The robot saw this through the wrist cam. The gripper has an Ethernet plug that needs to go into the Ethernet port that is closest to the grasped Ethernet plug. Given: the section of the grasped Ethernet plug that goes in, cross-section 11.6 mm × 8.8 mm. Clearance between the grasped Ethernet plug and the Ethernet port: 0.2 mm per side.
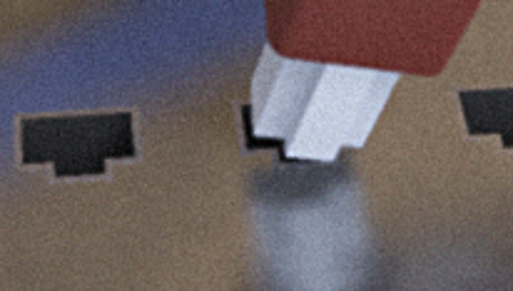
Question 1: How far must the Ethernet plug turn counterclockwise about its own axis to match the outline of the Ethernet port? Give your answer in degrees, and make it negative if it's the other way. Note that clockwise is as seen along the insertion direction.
2
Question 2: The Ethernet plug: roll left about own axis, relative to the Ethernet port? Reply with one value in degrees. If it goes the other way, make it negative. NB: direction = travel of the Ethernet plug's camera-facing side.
2
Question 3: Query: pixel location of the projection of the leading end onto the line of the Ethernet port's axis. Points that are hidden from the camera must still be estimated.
(301, 93)
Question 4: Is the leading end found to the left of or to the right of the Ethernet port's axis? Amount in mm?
right, 0.6 mm
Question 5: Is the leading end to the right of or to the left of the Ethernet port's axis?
right
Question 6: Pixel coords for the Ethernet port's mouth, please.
(298, 124)
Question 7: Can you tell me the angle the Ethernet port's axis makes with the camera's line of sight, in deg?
48°
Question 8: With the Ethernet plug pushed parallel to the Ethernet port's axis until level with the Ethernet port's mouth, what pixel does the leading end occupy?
(302, 146)
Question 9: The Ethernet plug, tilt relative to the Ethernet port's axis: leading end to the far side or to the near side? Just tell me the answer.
far side
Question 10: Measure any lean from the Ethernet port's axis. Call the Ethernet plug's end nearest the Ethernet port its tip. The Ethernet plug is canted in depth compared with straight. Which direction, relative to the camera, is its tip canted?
Away from the camera
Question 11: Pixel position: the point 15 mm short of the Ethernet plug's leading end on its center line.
(352, 14)
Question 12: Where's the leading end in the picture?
(305, 116)
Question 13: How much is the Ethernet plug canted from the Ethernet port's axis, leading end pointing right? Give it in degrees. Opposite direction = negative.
-13
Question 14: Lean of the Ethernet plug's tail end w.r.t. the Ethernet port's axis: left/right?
right
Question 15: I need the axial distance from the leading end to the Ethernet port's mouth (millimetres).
4.1 mm
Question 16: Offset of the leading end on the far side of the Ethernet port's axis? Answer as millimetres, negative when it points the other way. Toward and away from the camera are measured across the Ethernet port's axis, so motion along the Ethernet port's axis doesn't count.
-3.4
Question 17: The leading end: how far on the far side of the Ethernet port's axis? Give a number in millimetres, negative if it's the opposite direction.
-3.4
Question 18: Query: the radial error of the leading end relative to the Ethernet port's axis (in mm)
3.4 mm
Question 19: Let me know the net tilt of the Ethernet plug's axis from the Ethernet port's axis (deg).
16°
